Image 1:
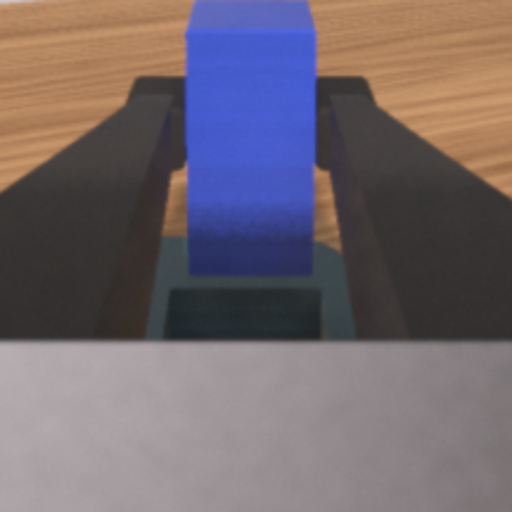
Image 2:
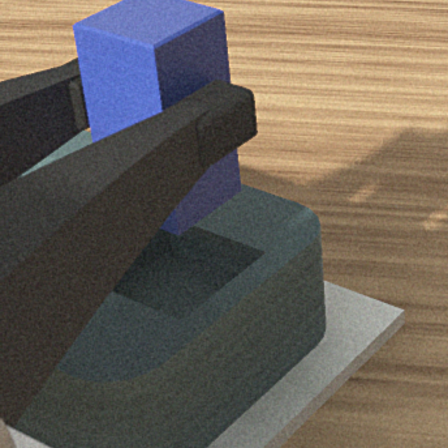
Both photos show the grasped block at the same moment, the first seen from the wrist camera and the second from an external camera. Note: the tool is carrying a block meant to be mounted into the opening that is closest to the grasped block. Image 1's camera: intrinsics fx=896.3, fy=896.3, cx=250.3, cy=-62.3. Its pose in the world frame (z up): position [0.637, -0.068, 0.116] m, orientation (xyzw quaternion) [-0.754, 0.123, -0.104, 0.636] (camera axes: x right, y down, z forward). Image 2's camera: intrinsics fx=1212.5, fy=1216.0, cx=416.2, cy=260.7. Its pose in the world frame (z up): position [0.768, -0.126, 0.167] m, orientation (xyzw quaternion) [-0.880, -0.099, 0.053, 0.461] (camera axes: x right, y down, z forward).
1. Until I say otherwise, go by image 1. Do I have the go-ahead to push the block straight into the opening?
Yes. It's lined up and straight, so push it straight in.
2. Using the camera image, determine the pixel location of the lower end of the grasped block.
(250,246)
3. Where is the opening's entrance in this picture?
(245,334)
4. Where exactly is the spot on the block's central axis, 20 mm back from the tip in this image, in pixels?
(250,125)
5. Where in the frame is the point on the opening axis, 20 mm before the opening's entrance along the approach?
(245,216)
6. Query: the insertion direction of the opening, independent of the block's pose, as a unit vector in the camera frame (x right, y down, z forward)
[0.00, 0.99, 0.17]
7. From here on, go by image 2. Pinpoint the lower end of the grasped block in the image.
(173,201)
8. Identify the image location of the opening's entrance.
(173,264)
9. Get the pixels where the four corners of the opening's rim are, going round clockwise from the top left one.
(77,277), (167,215), (266,252), (180,320)
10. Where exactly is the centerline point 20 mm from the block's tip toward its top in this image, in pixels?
(161,107)
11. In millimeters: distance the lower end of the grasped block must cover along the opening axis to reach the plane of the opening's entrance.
14.2 mm
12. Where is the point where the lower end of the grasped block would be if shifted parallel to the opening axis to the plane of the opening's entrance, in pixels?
(182,262)
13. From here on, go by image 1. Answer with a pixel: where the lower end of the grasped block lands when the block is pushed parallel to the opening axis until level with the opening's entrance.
(250,328)
